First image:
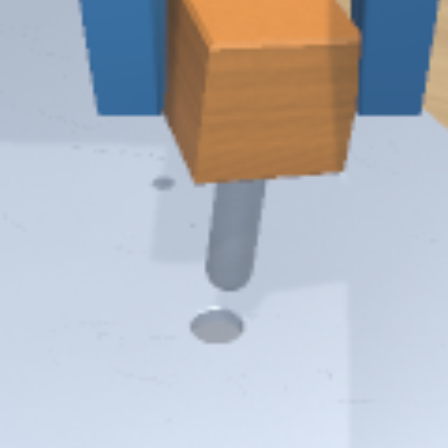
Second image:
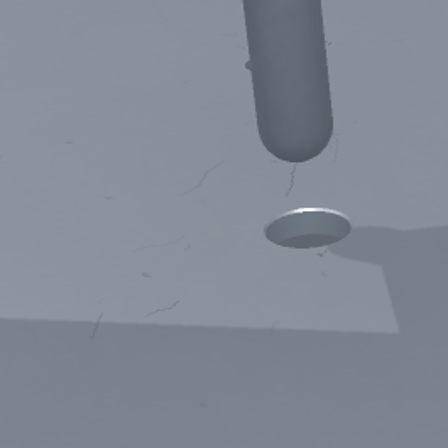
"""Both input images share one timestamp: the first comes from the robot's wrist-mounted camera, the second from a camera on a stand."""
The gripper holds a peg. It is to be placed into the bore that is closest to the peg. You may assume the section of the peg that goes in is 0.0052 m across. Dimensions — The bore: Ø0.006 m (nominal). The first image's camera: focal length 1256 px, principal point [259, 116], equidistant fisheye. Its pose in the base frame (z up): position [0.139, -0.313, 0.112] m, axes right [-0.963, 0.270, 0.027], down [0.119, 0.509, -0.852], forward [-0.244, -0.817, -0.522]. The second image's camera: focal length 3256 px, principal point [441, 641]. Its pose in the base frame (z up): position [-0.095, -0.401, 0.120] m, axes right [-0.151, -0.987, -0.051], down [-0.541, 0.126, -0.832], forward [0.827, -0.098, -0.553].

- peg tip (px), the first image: [226, 285]
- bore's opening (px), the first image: [217, 325]
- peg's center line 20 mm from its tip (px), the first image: [247, 134]
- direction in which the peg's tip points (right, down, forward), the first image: [-0.12, 0.84, 0.52]
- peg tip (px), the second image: [298, 156]
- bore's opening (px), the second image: [308, 227]
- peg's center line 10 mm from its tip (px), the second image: [284, 27]
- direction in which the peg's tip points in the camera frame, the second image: [0.07, 0.78, 0.63]
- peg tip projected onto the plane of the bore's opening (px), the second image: [305, 234]
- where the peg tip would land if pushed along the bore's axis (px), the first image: [226, 326]

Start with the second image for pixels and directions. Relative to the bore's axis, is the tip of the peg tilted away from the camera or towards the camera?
away

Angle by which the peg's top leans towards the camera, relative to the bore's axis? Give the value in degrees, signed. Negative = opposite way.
+5.2

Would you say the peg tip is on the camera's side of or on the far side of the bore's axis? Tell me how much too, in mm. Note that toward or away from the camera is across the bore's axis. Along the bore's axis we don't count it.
1.0 mm to the camera's side

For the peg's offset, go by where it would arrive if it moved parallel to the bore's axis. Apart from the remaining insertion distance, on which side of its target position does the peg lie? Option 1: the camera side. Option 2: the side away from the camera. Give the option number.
1

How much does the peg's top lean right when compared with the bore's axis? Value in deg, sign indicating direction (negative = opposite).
-1.3
